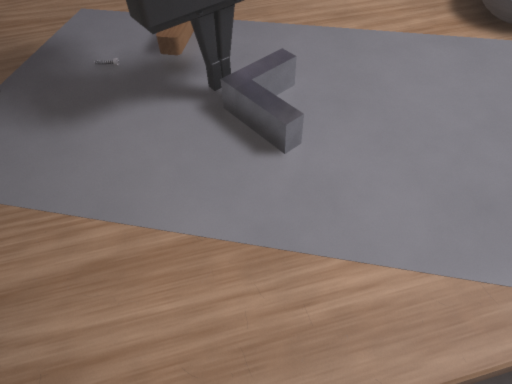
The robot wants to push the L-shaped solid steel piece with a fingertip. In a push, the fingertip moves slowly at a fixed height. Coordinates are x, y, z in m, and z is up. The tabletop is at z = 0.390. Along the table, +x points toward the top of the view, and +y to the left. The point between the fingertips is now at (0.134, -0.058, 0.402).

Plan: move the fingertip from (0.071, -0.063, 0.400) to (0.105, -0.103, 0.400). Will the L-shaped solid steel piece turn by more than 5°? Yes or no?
Yes
